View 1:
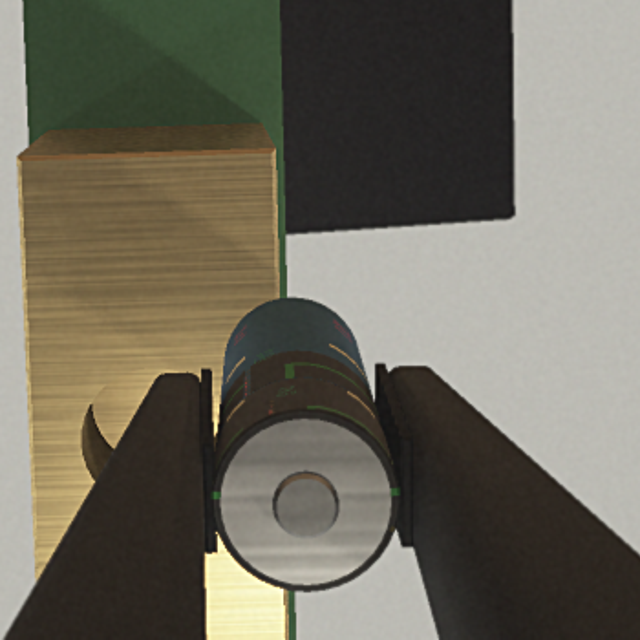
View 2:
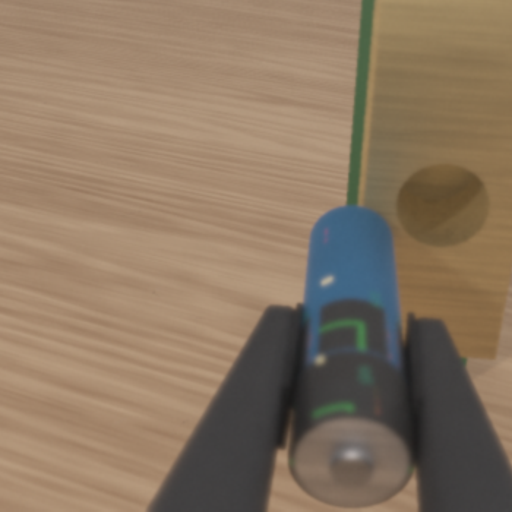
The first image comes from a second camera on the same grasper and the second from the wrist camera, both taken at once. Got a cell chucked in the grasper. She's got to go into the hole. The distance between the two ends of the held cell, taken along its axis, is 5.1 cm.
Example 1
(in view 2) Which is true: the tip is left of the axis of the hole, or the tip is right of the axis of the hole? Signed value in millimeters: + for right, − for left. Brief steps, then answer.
Tip at [351, 241], hole at [442, 206]
Gap along the axis ≈ 0.4 mm
Pushed straight in, it lands at [351, 240]
Its miss has a component of 92.7 px left
Scale that way ≈ 5.93 px/mm
Offset = 92.7 / 5.93 = 15.6 mm
=> -15.6

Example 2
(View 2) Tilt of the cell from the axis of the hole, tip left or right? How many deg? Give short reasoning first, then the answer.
Tip at [351, 241]
50 mm back along its center line: [351, 463]
If it were straight, that would be at [335, 461]
The difference has a component of 15.5 px right
At about 8.93 px/mm, that's 15.5 / 8.93 = 1.7 mm
Its tail end leans asin(1.7 / 50) = 2° that way, so its tip points left
=> left, 2°

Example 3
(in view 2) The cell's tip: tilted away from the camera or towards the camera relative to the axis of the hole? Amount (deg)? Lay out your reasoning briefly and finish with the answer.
Tip at [351, 241]
50 mm back along its center line: [351, 463]
If it were straight, that would be at [335, 461]
The difference has a component of 2.3 px away from the camera
At about 6.86 px/mm, that's 2.3 / 6.86 = 0.3 mm
Its tail end leans asin(0.3 / 50) = 0° that way
=> 0°

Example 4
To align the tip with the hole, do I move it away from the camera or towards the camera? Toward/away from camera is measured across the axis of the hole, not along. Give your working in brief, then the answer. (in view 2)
View 2: tip at [351, 241], hole at [442, 206]
View 1: tip at [292, 363], hole at [154, 440]
Let g be the gap along the axis, d the offset away from view 2's camera, and s the offset to the right in view 2
s ≈ -15.6 mm
In view 2 it looks 3.5 mm out along the axis: 0.45 g + 0.88 d + 0.12 s = 3.5
In view 1 it looks -9.3 mm out along the axis: 0.25 g - 0.93 d + 0.25 s = -9.3
Solving: g = 0.4 mm, d = 5.9 mm
=> towards
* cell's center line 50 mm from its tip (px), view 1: [305, 502]
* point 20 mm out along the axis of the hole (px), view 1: [149, 494]
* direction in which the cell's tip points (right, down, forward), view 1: [0.04, -0.11, 0.99]
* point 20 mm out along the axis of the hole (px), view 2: [453, 269]
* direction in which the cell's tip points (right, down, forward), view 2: [0.03, -0.40, 0.92]
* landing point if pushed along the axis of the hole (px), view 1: [291, 363]
